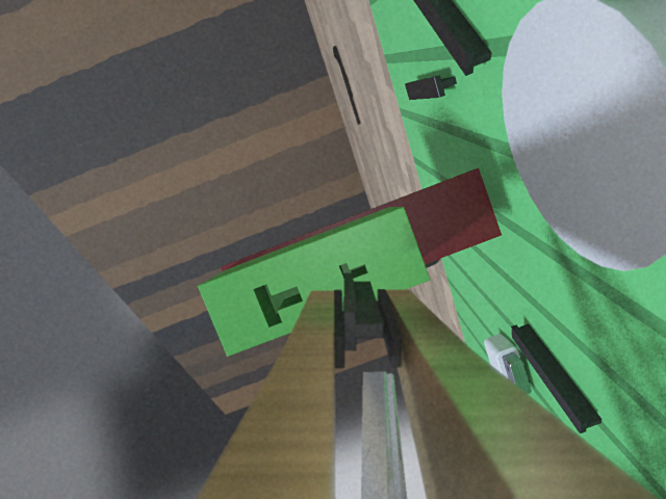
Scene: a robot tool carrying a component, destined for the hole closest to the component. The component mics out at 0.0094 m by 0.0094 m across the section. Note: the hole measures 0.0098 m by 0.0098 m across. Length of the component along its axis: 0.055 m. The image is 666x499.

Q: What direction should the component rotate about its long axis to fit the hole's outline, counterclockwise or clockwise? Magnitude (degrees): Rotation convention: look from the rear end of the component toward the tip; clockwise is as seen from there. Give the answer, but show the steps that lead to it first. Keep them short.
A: Across its tip, its midline runs from (344, 285) to (370, 285)
Matched to the hole, that would run from (345, 290) to (369, 281)
So it's rolled about 20° clockwise
Final answer: 20° counterclockwise

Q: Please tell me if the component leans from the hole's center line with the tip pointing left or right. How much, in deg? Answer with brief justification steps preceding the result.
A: Tip at (357, 285)
50 mm back along its center line: (362, 324)
If it were straight, that would be at (368, 323)
The difference has a component of 5.3 px left
At about 4.1 px/mm, that's 5.3 / 4.1 = 1.3 mm
Its rear end leans asin(1.3 / 50) = 1° that way, so its tip points right
Final answer: 1° right

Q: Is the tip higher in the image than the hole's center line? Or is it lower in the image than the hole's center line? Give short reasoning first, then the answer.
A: Tip at (357, 285), hole at (354, 272)
Gap along the axis ≈ 13.3 mm
Pushed straight in, it lands at (355, 279)
Its miss has a component of 6.5 px down in the image
Scale that way ≈ 2.51 px/mm
Offset = 6.5 / 2.51 = 2.6 mm
Final answer: Lower

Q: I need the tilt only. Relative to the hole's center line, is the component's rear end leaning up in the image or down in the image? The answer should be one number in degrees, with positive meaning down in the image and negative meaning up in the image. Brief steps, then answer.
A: Tip at (357, 285)
50 mm back along its center line: (362, 324)
If it were straight, that would be at (368, 323)
The difference has a component of 1.7 px down in the image
At about 4.0 px/mm, that's 1.7 / 4.0 = 0.4 mm
Its rear end leans asin(0.4 / 50) = 0° that way
Final answer: 0
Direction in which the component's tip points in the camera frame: [0.03, -0.11, 0.99]
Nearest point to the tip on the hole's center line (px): (356, 278)
